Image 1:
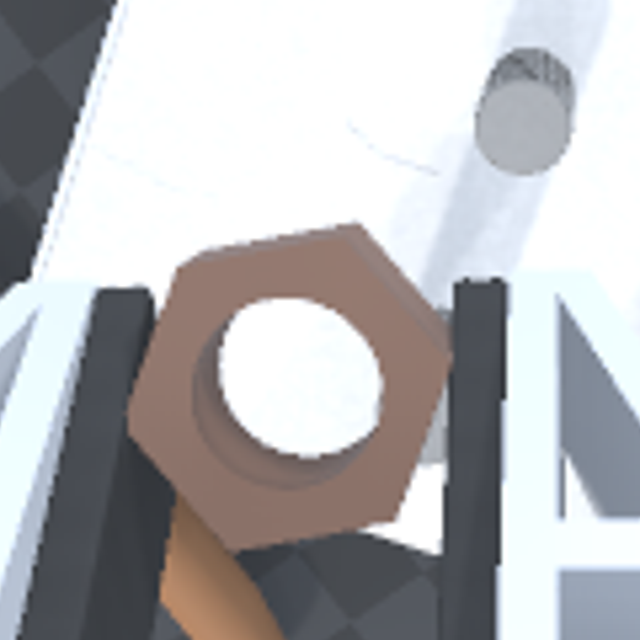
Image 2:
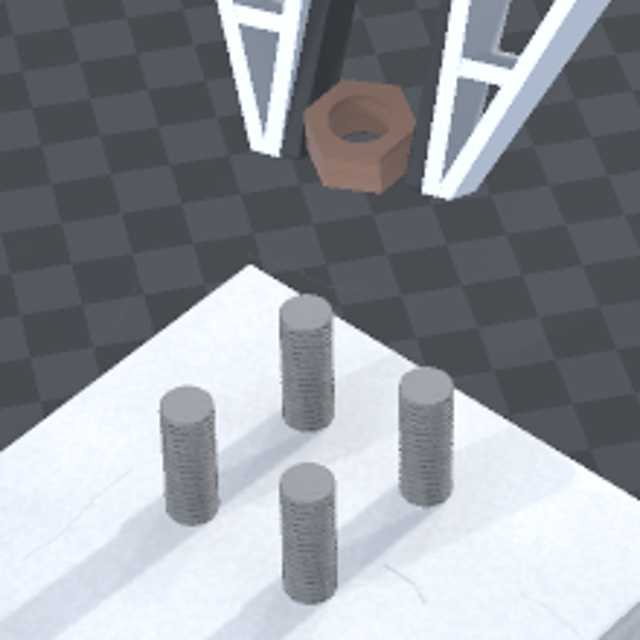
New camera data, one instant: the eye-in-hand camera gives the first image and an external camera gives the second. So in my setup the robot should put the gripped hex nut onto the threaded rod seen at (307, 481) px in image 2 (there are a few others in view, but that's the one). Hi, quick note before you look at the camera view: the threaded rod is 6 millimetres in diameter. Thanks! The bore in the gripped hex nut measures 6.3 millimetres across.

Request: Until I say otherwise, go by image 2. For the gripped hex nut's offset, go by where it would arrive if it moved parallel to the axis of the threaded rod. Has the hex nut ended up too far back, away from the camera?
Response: No
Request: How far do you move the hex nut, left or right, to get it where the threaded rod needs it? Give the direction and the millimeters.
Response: 6.2 mm left
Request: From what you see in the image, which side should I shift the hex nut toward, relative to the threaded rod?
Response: The left
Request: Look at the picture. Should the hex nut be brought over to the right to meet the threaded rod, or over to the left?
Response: left
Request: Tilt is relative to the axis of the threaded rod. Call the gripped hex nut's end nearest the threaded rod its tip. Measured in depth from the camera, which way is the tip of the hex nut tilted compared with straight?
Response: Away from the camera
